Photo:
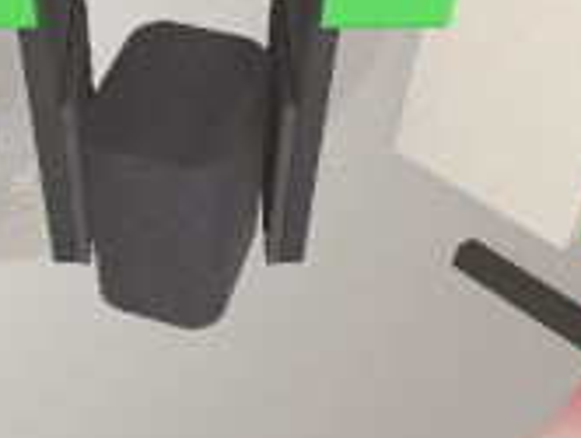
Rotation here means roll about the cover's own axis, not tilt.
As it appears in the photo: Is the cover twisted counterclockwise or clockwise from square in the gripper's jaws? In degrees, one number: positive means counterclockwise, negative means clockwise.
-19
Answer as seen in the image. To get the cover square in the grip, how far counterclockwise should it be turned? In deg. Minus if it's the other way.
19
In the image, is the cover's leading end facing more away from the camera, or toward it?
Away
